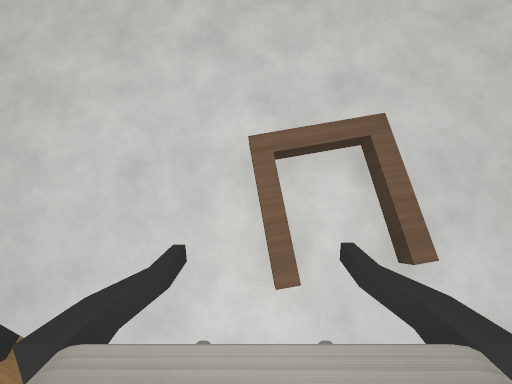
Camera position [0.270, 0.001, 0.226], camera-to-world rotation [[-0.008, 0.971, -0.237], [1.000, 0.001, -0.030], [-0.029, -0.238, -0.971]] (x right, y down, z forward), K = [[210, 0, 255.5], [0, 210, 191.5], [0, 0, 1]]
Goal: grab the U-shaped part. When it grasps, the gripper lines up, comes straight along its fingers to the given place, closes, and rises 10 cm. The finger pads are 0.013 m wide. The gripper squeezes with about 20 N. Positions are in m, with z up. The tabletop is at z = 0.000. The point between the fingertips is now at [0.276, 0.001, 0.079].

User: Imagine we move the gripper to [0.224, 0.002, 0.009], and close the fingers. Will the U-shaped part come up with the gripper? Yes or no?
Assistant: Yes

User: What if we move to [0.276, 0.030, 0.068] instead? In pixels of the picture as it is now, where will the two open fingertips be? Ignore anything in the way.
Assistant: [230, 253] and [375, 251]

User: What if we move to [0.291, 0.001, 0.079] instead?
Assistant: [184, 277] and [342, 276]

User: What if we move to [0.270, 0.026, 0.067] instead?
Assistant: [225, 245] and [368, 243]
